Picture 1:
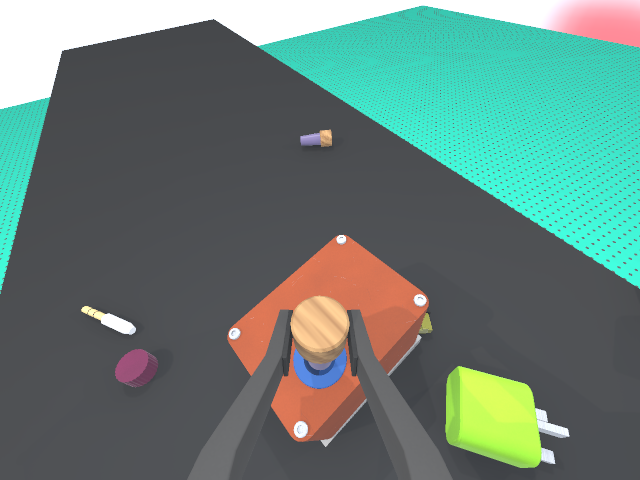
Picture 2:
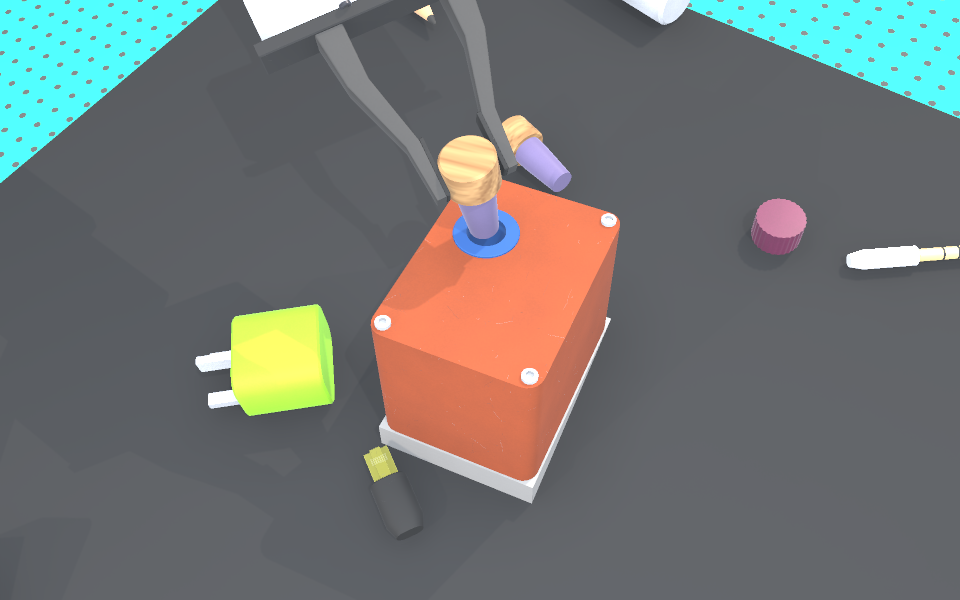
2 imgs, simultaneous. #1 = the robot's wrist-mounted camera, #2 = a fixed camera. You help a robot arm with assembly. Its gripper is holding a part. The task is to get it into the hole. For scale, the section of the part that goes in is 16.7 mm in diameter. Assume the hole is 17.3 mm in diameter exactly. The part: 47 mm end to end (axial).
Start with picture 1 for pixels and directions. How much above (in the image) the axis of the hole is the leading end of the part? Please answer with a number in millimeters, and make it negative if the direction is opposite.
0
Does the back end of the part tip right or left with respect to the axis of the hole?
Right
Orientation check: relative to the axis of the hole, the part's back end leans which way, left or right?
Right
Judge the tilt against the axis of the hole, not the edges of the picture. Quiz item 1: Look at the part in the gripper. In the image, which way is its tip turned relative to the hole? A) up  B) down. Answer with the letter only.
B
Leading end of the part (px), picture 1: (320, 357)
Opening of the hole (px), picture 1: (319, 357)
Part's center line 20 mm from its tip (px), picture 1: (320, 344)
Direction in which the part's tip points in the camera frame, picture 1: [0.00, 0.63, 0.78]
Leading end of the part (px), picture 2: (484, 226)
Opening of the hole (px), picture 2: (486, 231)
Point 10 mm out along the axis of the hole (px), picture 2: (486, 215)
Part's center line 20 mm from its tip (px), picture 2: (477, 198)
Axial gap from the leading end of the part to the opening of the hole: 3 mm
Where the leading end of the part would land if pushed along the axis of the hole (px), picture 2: (484, 231)
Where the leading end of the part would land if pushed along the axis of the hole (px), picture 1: (321, 358)
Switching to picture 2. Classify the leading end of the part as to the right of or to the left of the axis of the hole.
Left
